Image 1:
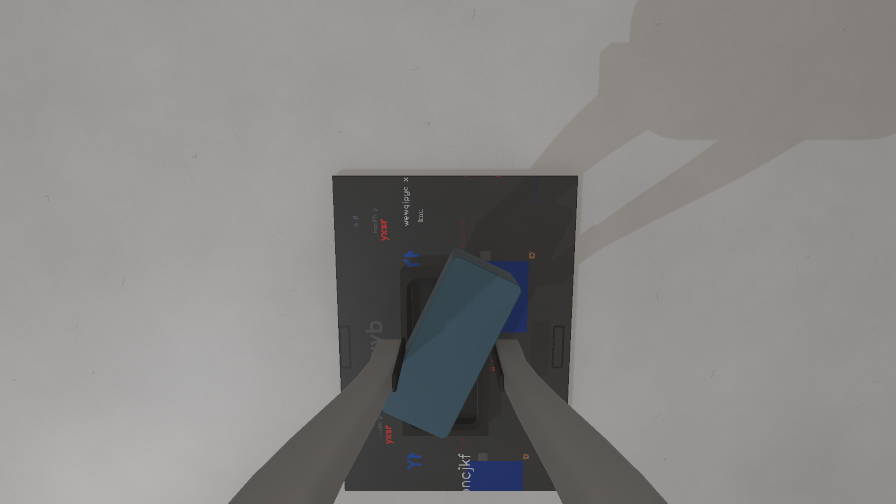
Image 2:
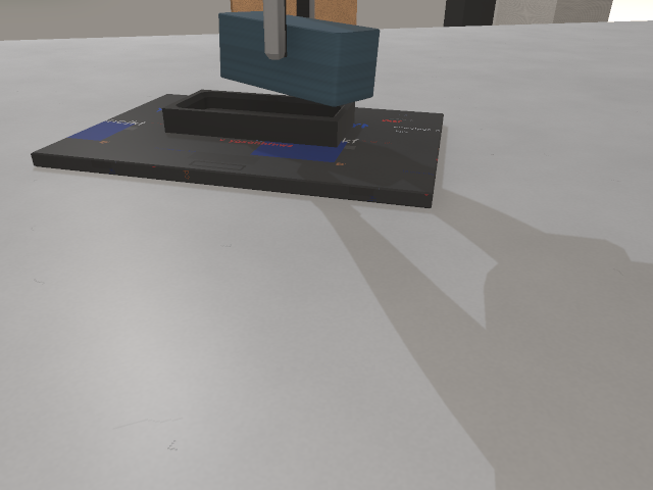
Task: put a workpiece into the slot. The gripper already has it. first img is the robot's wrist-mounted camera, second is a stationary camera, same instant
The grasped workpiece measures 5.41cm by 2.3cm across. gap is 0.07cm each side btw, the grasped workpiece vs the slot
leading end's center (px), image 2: [294, 86]
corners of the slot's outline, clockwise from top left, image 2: [177, 106], [206, 92], [343, 101], [328, 117]
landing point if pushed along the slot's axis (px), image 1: [450, 323]

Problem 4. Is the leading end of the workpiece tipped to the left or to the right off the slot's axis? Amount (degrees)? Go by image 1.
0.1° right
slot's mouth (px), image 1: [445, 356]
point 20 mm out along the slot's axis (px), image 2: [260, 46]
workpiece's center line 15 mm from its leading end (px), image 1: [450, 343]
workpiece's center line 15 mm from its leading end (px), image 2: [295, 41]
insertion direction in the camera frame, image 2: [-0.02, 0.88, 0.48]
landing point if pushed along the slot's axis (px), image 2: [294, 107]
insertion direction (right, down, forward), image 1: [0.00, -0.17, 0.99]
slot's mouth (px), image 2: [262, 103]

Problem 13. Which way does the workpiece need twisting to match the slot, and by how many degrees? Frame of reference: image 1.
Counterclockwise, 25.7°

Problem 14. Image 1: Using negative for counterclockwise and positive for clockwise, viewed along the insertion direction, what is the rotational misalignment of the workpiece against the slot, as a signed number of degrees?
+25.7°

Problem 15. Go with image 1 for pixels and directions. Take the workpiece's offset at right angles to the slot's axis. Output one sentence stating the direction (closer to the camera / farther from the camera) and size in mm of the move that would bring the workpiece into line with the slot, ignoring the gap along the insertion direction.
Move it 13 mm farther from the camera.

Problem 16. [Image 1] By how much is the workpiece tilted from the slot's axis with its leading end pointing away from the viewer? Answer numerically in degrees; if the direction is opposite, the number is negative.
2.7

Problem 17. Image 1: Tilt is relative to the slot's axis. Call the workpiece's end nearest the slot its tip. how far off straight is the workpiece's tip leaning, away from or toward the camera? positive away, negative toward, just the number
+2.7°
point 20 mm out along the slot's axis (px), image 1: [445, 379]

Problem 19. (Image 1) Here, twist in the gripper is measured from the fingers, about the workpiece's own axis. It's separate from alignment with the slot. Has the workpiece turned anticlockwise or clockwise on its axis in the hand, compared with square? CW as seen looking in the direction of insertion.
clockwise
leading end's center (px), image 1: [450, 329]
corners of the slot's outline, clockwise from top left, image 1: [411, 282], [479, 282], [477, 426], [413, 426]

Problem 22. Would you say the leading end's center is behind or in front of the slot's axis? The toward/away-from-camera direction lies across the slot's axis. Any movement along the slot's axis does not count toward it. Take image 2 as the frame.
in front

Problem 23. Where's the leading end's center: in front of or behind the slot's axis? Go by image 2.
in front
